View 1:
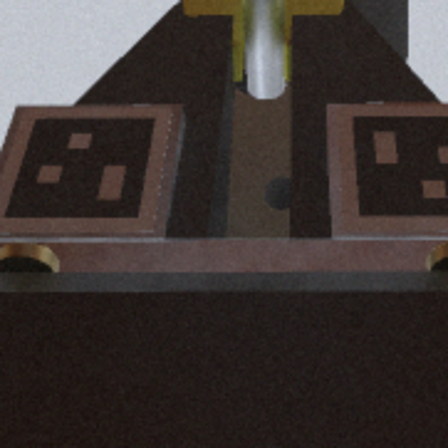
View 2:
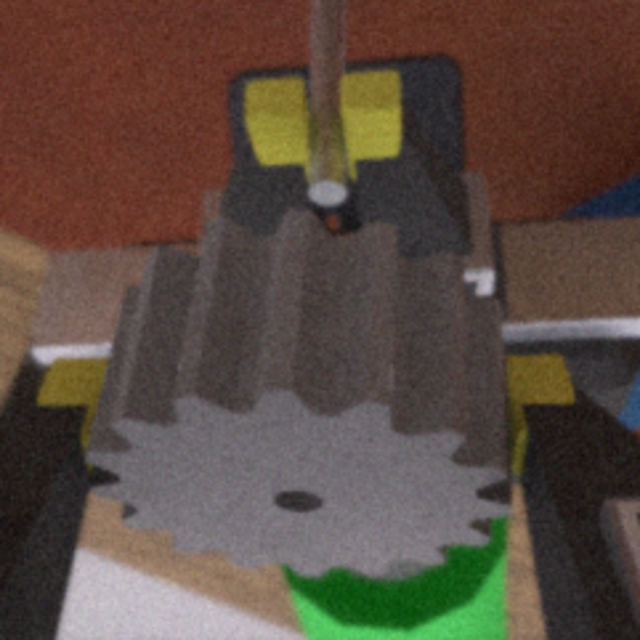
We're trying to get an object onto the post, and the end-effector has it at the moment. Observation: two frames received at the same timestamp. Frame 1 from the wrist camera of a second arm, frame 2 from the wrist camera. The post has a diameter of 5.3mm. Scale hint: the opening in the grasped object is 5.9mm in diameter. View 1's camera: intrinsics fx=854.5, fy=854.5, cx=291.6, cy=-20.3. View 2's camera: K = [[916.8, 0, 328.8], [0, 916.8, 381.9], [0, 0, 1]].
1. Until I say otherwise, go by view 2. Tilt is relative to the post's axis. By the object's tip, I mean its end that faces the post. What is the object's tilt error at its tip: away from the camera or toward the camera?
The tip is off by 6° away from the camera.
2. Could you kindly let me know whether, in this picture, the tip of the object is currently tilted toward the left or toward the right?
The tip is tilted toward the right.
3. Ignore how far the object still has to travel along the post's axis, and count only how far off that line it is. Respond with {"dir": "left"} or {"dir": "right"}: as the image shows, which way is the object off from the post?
{"dir": "left"}
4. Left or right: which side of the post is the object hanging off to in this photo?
left
